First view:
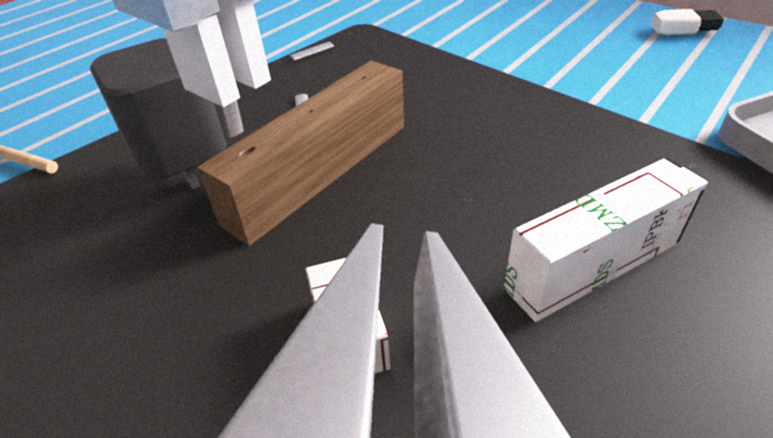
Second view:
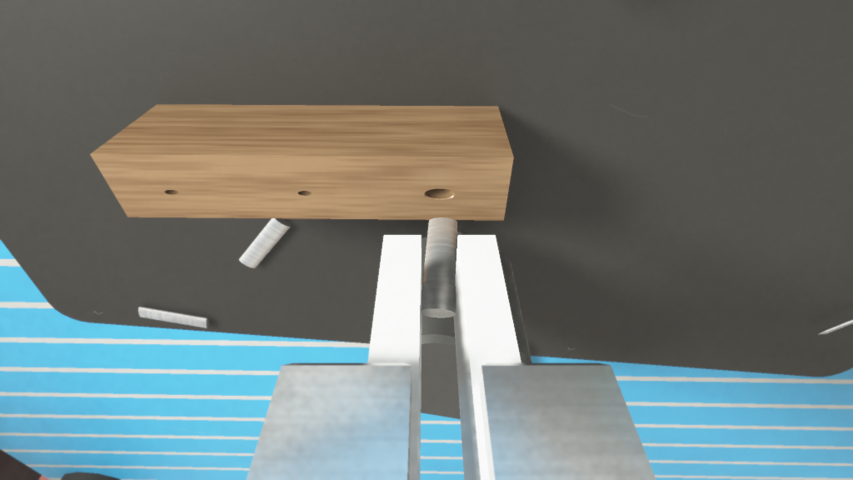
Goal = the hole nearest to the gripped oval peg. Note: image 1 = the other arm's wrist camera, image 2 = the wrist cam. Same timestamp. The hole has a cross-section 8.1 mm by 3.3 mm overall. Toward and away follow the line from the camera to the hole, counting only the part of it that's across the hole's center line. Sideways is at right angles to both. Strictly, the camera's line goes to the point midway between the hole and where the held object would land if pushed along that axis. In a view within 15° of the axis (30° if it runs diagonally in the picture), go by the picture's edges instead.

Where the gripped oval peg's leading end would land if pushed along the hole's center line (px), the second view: (442, 204)
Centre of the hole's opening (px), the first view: (247, 151)
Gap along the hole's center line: 8 mm
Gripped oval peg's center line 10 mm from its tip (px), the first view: (230, 112)
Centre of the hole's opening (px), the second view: (439, 194)
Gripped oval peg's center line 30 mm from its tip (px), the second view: (437, 307)

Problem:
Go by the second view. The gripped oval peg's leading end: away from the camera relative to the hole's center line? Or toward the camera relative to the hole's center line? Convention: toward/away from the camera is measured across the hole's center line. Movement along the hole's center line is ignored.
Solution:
Away

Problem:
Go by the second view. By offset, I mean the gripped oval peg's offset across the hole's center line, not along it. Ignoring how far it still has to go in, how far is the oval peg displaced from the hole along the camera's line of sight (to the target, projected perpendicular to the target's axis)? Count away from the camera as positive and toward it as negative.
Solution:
+3 mm
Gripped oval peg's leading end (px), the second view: (443, 221)

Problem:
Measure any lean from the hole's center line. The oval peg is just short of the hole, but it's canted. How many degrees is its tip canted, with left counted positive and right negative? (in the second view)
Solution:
-3°

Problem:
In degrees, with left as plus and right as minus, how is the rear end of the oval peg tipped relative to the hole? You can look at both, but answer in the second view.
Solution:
+3°
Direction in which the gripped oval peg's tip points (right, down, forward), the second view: [0.07, -0.65, 0.76]

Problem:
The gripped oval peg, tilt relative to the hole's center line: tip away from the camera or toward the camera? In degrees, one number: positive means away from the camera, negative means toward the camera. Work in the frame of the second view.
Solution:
0

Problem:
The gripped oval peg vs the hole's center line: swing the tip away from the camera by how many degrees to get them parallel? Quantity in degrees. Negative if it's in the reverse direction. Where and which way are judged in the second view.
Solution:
0
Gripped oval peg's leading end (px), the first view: (235, 133)
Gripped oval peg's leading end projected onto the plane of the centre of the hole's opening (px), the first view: (240, 150)

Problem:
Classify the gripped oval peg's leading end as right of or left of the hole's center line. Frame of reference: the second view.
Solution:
Right

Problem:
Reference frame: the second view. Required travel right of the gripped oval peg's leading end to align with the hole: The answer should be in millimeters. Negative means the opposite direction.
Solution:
-1
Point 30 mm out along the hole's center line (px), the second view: (440, 268)

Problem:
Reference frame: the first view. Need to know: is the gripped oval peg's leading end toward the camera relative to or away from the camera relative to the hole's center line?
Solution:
Away
